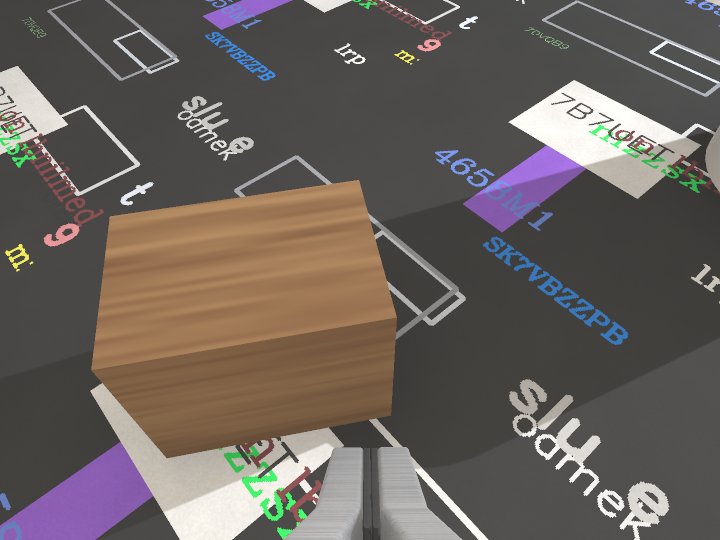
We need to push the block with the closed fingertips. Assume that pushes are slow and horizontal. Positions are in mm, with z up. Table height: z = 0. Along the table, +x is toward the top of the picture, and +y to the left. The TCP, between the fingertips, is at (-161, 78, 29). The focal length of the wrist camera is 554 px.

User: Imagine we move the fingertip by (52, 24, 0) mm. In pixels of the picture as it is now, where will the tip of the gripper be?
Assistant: (289, 302)

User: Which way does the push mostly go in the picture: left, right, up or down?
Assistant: up

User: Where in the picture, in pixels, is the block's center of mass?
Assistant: (260, 323)

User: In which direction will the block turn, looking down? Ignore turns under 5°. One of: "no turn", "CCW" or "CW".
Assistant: CCW
